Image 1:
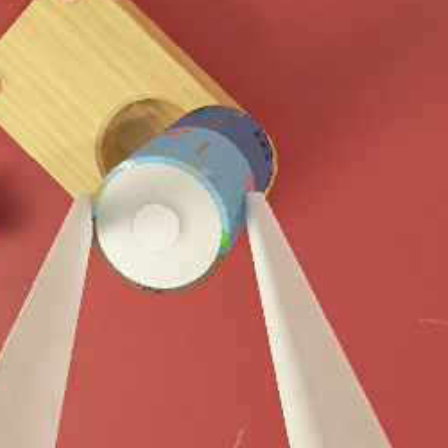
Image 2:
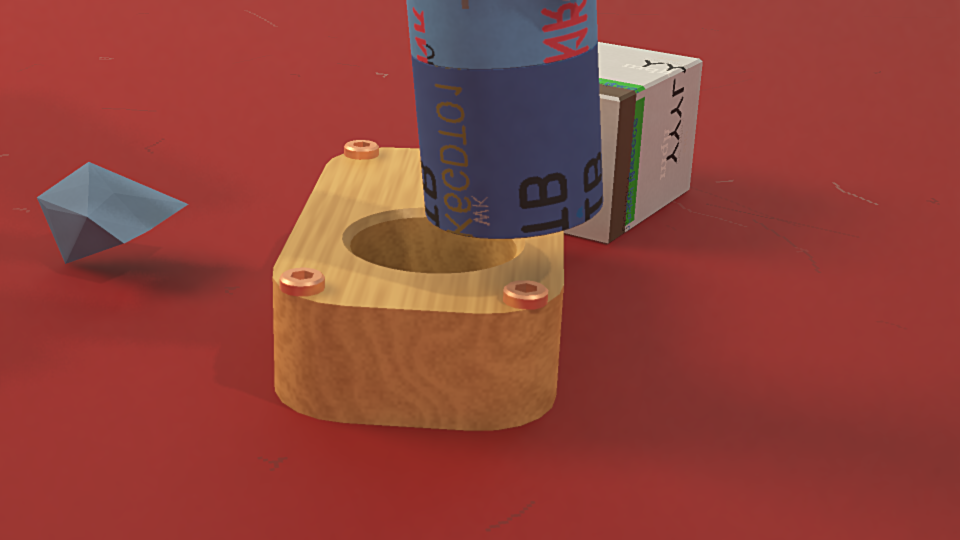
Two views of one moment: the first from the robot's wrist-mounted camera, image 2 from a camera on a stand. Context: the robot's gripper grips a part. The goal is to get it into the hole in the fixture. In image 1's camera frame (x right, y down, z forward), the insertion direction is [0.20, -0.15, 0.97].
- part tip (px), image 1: (217,160)
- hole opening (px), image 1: (151,152)
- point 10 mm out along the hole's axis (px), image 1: (141,158)
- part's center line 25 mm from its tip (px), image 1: (191,189)
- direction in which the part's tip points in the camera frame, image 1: [0.26, -0.24, 0.94]
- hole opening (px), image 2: (433,238)
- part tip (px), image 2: (514,207)
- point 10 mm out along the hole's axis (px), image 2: (435,178)
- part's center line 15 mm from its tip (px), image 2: (508,108)
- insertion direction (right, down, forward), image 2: [-0.04, 0.92, 0.38]
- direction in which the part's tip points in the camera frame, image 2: [0.07, 0.92, 0.39]
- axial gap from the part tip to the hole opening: 10.5 mm
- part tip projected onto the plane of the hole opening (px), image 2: (510,274)
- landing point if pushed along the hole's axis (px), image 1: (224,153)

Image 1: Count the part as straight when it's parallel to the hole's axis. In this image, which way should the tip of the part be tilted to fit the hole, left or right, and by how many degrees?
Left, 4 degrees

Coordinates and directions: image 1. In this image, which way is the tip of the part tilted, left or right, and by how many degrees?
Right, 4 degrees

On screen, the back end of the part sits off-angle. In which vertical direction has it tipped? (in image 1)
Down

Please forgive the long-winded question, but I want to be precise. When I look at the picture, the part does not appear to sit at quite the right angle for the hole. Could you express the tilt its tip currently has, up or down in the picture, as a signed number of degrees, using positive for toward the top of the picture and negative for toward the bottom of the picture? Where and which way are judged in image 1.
+5°

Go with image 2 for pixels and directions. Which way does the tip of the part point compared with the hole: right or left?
Right

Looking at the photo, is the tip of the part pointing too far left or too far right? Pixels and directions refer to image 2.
It's pointing too far right.

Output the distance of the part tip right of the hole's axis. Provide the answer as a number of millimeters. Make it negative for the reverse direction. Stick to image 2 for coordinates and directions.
12.0

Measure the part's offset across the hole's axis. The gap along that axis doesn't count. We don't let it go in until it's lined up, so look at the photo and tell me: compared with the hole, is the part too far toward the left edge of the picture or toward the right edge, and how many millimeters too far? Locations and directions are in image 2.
Toward the right edge, 12.0 mm
